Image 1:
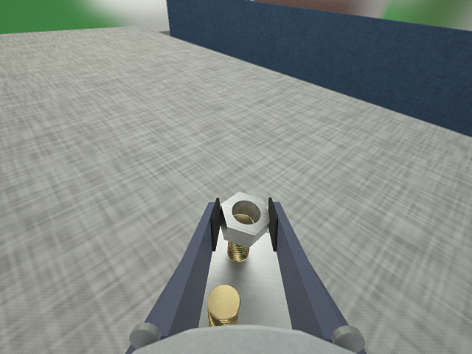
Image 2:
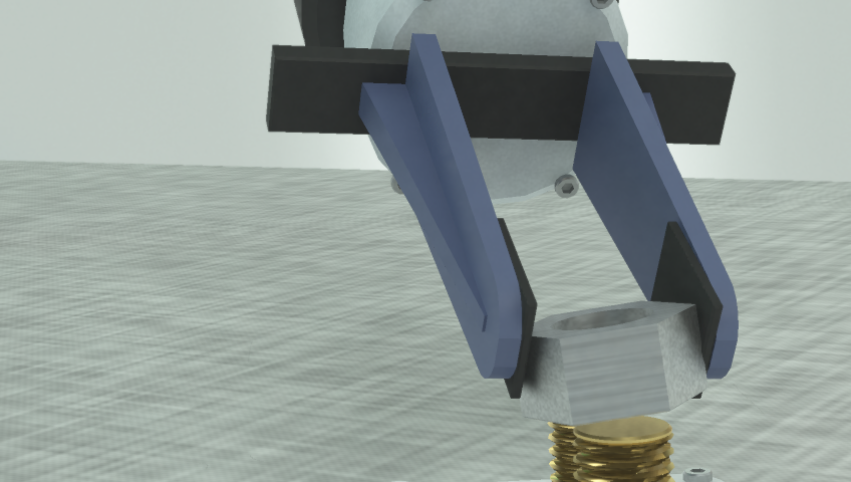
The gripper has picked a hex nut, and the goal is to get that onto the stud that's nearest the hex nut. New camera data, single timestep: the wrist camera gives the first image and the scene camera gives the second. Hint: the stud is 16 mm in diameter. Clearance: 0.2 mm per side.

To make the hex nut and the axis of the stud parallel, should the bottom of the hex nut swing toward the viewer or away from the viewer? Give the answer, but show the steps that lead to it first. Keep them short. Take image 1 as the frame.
If it were straight, the hex nut would be seen about 37° from end-on
It's seen about 34° from end-on
Its back end leans 37 - 34 = 3° toward the viewer, so its bottom points away from the viewer
Final answer: toward

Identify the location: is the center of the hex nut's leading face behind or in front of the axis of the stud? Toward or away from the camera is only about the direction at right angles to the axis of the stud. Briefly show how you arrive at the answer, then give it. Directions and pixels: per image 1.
Image 1: bottom at (241, 225), stud at (241, 223)
Image 2: bottom at (615, 403), stud at (622, 425)
Let g be the gap along the axis, d the offset away from image 1's camera, and s the offset to the right in image 1
s ≈ 0.4 mm
In image 1 it looks -0.9 mm out along the axis: 0.6 g + 0.8 d = -0.9
In image 2 it looks 3.6 mm out along the axis: 0.97 g - 0.23 d - 0.05 s = 3.6
Solving: g = 2.9 mm, d = -3.3 mm
Final answer: in front

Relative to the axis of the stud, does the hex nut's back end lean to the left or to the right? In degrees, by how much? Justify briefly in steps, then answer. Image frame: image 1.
Bottom at (241, 225)
10 mm back along its center line: (245, 215)
If it were straight, that would be at (243, 214)
The difference has a component of 2.1 px to the right
At about 1.77 px/mm, that's 2.1 / 1.77 = 1.2 mm
Its back end leans asin(1.2 / 10) = 7° that way, so its bottom points to the left
Final answer: 7 deg right

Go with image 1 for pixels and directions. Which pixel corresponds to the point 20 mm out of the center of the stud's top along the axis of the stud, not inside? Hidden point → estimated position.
(243, 201)

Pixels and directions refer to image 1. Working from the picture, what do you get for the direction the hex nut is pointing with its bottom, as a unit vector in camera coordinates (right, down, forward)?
[-0.17, 0.69, 0.70]

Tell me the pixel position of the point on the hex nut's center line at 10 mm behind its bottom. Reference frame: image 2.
(605, 341)

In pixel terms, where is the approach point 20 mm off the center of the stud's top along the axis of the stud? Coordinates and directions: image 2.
(619, 299)

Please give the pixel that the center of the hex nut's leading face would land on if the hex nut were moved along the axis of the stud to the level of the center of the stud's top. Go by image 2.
(615, 421)

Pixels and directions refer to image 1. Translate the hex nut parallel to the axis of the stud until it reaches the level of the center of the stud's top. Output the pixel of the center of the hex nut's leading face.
(241, 228)
